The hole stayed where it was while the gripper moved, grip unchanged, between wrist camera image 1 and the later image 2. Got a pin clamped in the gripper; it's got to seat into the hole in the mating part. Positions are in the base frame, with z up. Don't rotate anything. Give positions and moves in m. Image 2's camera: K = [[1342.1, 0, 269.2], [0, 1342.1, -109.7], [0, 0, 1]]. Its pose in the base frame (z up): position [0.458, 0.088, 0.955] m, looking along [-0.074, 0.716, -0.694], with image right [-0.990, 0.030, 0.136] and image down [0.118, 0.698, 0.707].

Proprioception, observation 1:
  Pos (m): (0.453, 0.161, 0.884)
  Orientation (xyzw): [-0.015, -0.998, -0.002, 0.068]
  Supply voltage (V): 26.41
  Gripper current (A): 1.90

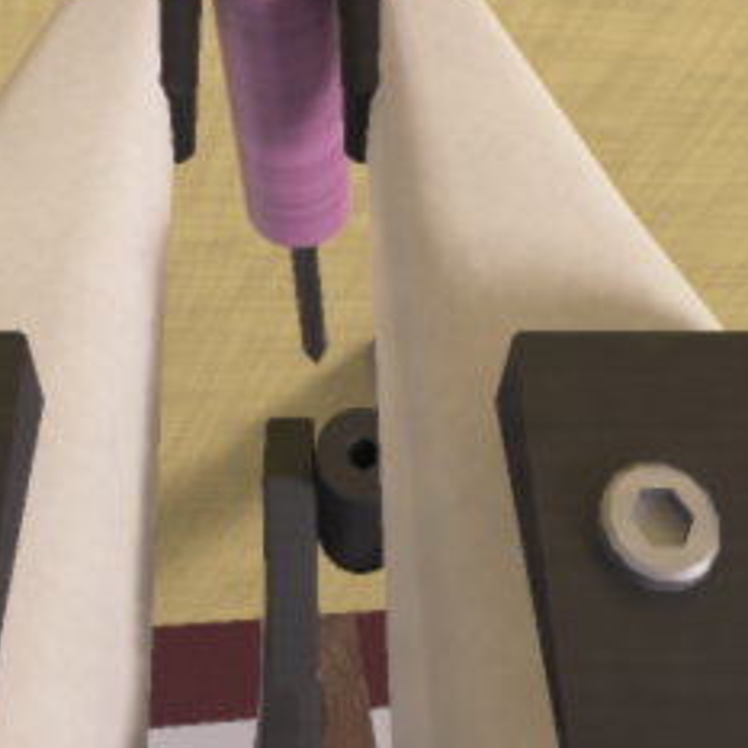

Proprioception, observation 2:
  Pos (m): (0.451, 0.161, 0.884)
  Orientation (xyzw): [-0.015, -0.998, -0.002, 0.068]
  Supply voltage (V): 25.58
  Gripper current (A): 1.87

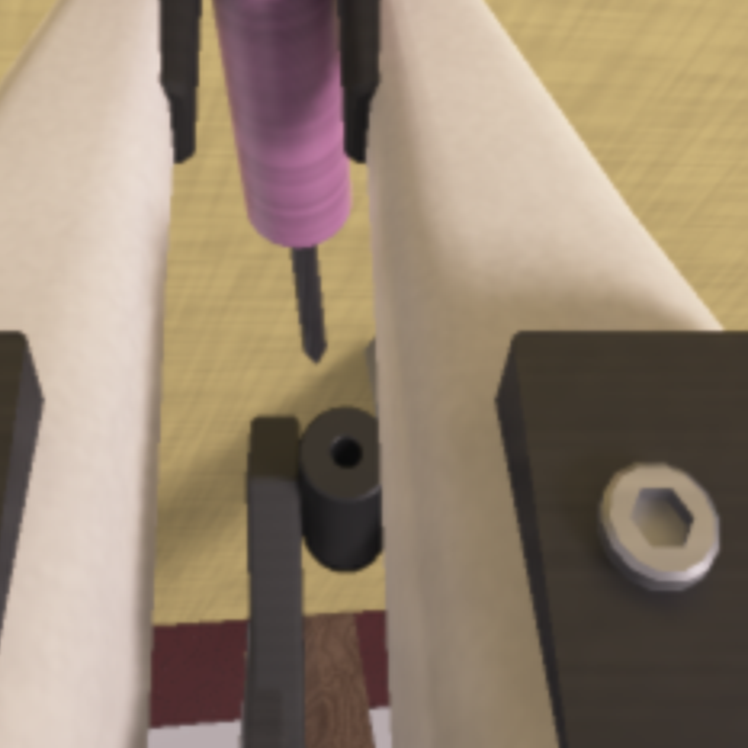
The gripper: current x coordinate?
0.451
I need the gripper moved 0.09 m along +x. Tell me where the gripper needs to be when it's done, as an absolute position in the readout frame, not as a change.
(0.541, 0.161, 0.884)
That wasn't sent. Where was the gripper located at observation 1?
(0.453, 0.161, 0.884)
